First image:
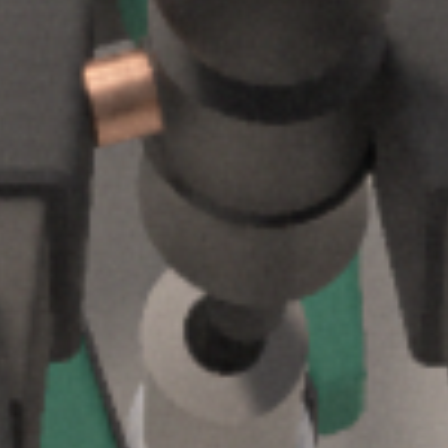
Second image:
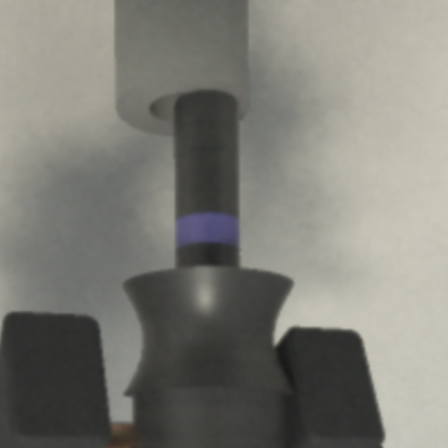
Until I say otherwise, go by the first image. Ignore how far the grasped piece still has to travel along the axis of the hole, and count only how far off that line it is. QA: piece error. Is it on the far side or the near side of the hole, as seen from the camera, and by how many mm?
Far side, 2.2 mm

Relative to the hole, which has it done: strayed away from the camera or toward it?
away

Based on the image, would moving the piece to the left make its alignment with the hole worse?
No

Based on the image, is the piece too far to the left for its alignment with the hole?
No

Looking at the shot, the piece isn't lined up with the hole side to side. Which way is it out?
Right
